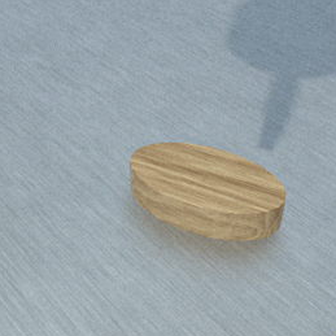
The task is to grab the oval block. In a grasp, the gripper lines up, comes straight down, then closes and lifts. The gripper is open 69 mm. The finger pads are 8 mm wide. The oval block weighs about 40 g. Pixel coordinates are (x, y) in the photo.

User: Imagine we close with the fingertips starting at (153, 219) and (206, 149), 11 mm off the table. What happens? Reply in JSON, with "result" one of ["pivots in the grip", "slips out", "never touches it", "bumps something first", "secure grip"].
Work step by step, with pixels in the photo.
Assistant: Way in: clear.
The fingers overlap it by 8 mm from their tips.
Width at the pads: 49 mm
Once gripped, the pads press on it about 5° from head-on.
Weight: about 40 g
Center of mass: (204, 189), 13 mm horizontally from the middle of where it's gripped
The pads can hold that.
Answer: {"result": "secure grip"}
